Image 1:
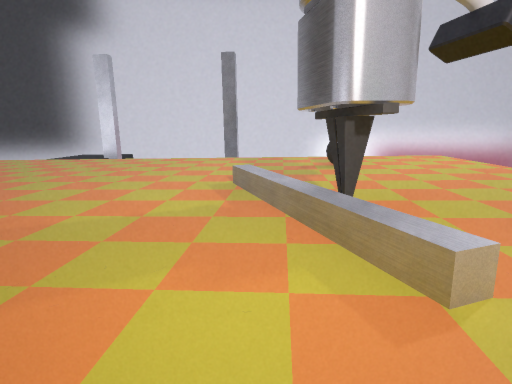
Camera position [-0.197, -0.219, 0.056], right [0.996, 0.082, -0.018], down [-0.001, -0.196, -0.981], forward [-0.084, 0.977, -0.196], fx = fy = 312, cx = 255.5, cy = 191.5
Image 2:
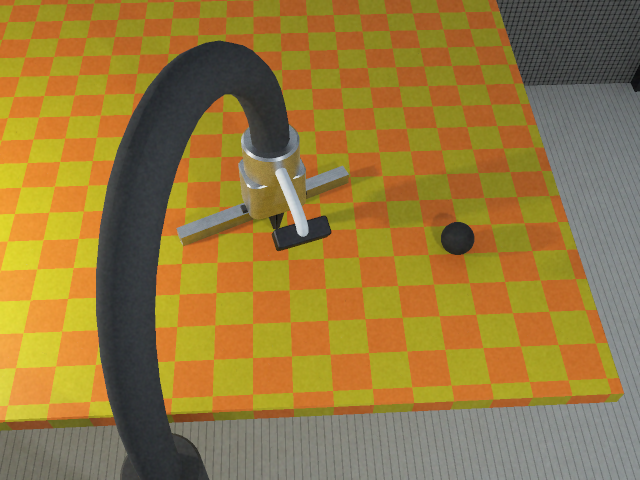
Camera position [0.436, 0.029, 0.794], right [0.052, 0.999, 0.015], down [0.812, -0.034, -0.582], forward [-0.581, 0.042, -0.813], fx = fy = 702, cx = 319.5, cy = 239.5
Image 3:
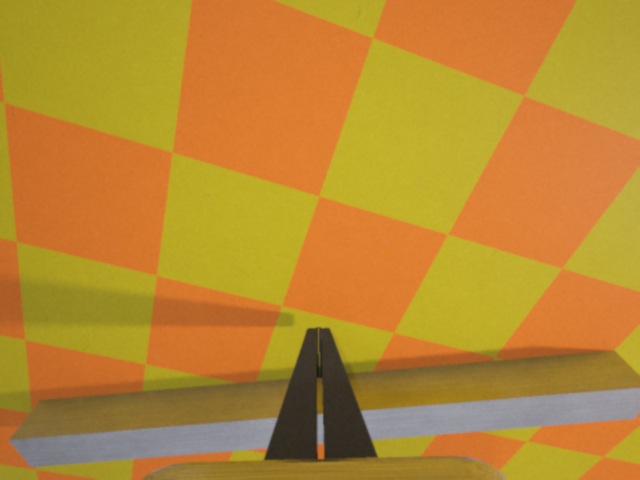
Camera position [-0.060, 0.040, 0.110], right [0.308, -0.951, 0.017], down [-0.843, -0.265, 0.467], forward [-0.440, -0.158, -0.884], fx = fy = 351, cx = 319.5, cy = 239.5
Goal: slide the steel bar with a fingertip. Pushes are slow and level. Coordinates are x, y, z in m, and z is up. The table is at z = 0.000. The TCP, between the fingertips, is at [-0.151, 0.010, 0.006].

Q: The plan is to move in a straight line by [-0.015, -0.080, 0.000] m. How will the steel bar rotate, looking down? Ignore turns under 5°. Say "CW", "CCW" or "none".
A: CW
